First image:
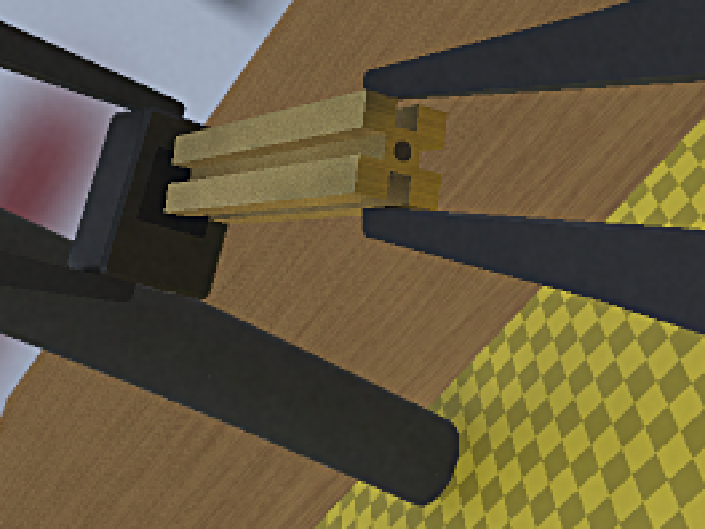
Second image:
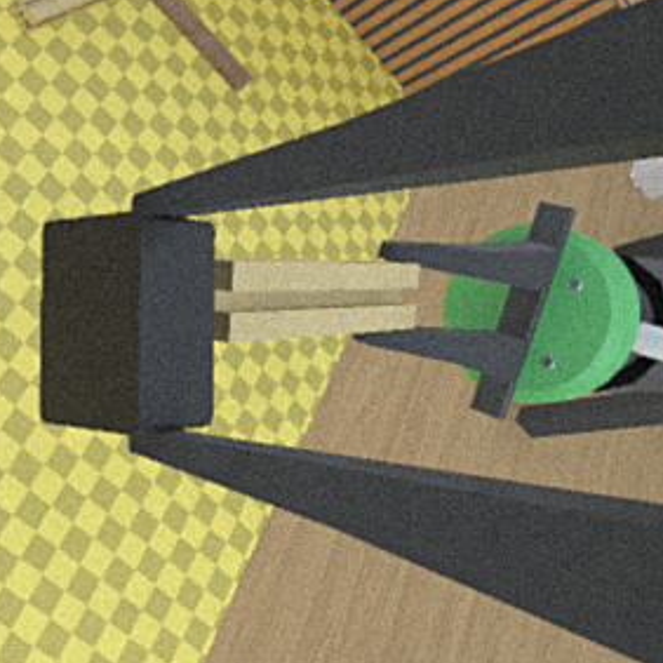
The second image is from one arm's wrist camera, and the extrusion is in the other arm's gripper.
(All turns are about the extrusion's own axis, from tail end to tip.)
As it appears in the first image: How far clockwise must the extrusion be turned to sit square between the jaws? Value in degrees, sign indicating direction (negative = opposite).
-11
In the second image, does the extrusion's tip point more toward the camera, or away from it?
Toward
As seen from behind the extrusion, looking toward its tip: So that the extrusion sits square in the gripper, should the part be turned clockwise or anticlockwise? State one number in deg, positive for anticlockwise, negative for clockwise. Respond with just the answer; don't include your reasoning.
11
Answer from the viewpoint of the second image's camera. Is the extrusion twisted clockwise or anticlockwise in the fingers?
Anticlockwise
